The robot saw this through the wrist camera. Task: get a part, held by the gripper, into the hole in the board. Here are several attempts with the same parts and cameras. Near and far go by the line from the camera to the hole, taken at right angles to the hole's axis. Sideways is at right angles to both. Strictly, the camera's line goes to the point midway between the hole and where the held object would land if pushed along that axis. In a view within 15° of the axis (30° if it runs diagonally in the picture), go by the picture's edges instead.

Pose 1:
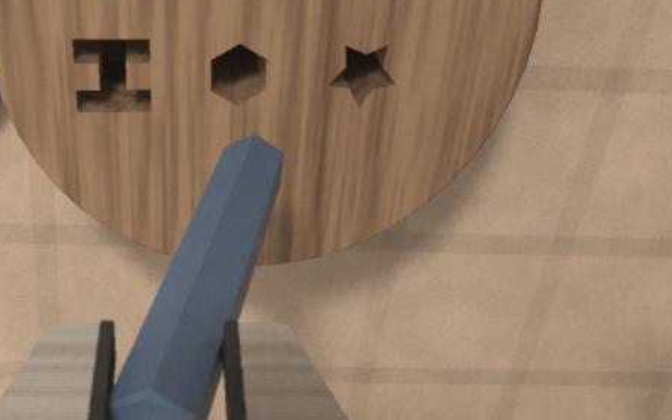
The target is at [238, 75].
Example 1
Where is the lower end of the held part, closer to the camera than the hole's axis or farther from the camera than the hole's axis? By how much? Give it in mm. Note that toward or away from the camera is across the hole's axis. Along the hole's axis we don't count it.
5.7 mm farther
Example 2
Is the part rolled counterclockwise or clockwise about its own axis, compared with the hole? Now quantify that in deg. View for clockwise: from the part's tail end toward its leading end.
0°
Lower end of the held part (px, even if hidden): [253, 163]

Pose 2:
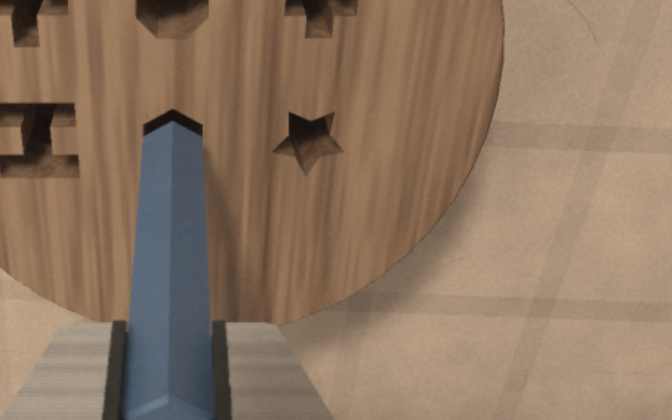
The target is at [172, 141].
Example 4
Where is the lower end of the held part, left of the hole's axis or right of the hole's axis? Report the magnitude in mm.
0.0 mm
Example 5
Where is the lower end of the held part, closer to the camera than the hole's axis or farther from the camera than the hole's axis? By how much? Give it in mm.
0.0 mm
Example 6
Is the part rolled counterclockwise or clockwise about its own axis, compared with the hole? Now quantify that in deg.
0°
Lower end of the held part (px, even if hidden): [172, 151]

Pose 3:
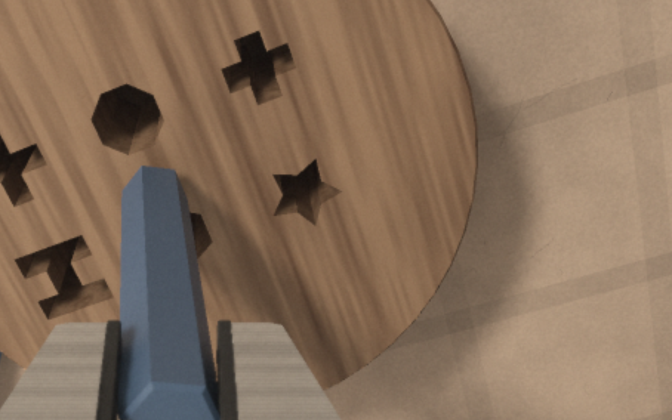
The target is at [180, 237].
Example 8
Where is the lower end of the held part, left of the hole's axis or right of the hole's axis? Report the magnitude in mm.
5.3 mm left
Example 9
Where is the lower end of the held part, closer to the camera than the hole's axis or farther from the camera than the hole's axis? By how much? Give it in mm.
8.7 mm closer
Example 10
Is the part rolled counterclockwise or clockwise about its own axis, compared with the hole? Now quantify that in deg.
0°
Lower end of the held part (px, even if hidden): [154, 193]

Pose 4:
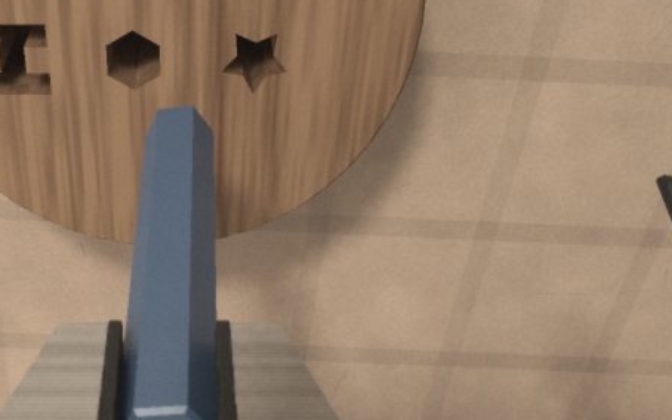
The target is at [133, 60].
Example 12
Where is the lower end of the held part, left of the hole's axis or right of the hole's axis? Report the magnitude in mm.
8.9 mm right
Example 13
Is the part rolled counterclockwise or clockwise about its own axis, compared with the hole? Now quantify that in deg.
24° clockwise
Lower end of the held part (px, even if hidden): [179, 132]

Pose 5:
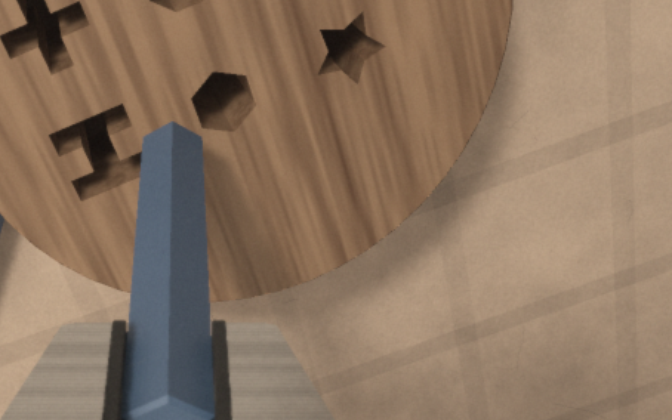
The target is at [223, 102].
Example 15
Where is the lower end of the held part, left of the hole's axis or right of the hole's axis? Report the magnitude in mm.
11.1 mm left
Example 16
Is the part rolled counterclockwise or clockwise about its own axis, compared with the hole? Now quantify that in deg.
20° clockwise
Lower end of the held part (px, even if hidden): [172, 151]

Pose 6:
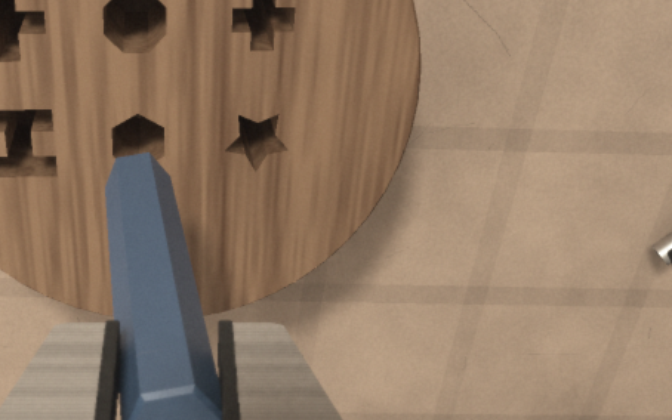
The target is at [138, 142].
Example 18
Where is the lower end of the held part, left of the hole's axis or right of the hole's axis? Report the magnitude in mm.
0.1 mm left
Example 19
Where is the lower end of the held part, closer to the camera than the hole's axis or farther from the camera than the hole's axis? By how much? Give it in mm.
3.6 mm closer
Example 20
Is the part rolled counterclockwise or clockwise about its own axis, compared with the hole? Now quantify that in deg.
22° clockwise
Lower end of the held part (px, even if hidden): [137, 180]

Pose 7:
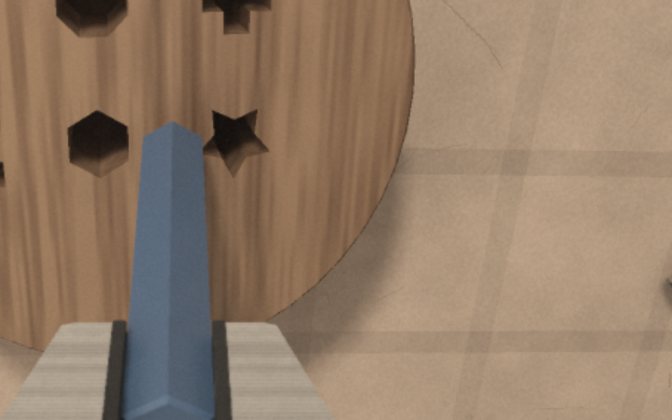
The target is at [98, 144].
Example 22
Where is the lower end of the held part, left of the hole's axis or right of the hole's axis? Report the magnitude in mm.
11.9 mm right
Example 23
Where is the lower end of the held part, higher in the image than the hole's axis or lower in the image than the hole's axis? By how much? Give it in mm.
0.3 mm lower
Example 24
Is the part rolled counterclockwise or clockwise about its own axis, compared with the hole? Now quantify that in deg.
0°
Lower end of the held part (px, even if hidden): [172, 151]

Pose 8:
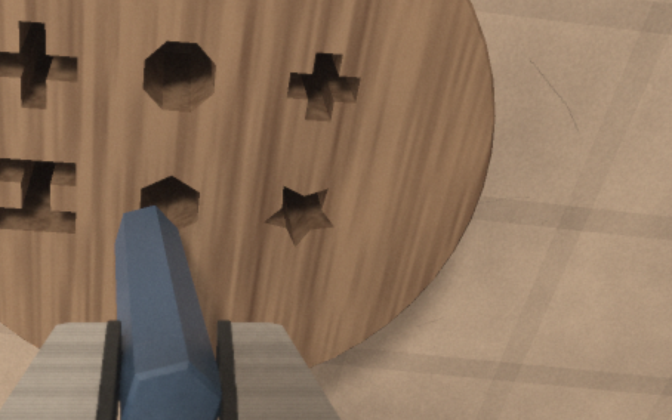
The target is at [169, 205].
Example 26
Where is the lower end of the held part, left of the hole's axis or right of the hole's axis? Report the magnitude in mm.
3.7 mm left
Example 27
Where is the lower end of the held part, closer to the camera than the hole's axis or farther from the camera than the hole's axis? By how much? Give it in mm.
3.9 mm farther
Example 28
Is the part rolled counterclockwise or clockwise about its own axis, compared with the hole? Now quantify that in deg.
13° clockwise
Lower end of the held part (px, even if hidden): [146, 235]
